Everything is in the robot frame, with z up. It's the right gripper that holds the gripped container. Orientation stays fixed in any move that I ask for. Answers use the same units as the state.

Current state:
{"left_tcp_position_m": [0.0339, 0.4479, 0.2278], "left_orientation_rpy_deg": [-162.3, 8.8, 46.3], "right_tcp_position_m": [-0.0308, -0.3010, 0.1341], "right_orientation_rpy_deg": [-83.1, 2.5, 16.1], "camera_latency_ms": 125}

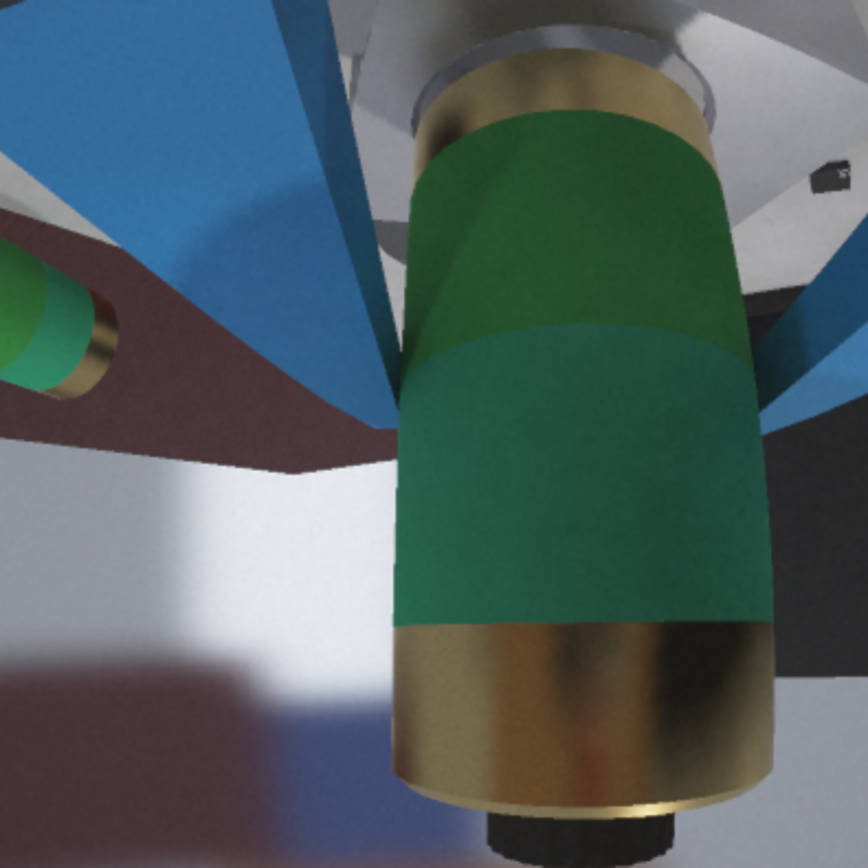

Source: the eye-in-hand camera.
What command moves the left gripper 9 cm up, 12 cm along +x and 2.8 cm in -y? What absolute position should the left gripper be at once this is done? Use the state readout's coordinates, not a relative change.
[0.1539, 0.4199, 0.3178]
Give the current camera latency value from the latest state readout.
125 ms
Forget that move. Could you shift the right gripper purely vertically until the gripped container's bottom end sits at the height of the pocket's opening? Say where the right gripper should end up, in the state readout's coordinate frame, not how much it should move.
[-0.0308, -0.3010, 0.1215]
